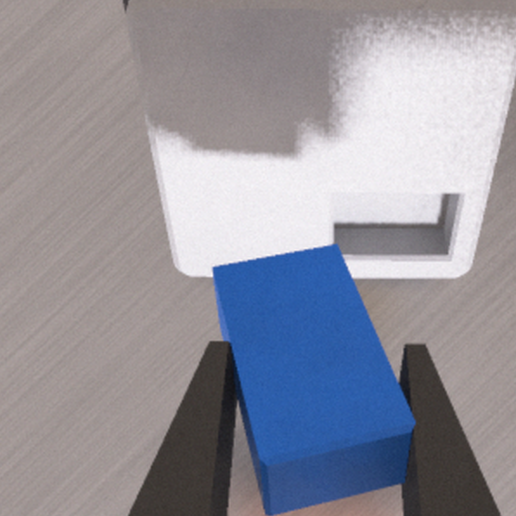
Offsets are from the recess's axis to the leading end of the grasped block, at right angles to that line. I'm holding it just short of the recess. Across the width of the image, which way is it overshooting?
To the left.
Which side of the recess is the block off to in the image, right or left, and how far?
Left, 22.5 mm
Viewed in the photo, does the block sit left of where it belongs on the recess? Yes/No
Yes
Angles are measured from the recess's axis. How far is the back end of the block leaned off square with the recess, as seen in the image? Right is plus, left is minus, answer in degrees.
16°
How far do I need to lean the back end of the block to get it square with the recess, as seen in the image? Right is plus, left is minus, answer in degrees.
-16°
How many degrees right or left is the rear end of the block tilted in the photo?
16° right.
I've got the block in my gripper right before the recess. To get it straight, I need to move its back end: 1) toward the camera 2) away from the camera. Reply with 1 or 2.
2
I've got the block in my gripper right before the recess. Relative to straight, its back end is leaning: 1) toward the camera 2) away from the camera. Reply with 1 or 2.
1
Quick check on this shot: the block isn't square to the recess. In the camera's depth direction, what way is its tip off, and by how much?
Away from the camera, 4°
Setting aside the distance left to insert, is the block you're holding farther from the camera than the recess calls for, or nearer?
Nearer
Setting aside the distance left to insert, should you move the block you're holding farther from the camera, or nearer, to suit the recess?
Farther
